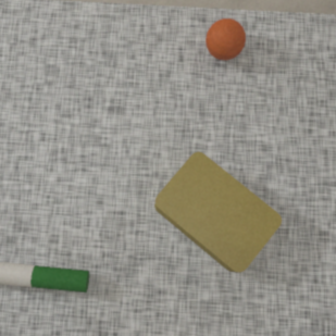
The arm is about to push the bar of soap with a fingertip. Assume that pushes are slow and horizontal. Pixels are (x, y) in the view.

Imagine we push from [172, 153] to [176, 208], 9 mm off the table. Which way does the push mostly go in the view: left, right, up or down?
down

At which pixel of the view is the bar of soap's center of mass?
[215, 212]

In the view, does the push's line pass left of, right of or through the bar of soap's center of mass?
Left of it

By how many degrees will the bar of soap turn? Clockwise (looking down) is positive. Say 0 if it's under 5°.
-27
